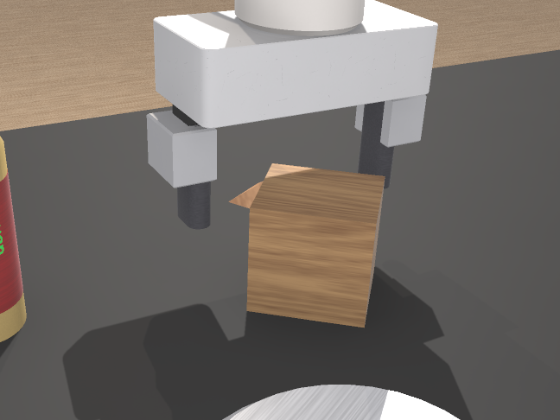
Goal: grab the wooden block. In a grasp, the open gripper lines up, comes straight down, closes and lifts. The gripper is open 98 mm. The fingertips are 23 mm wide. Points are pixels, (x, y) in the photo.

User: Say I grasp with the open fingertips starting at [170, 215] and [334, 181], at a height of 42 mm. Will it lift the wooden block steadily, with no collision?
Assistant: No
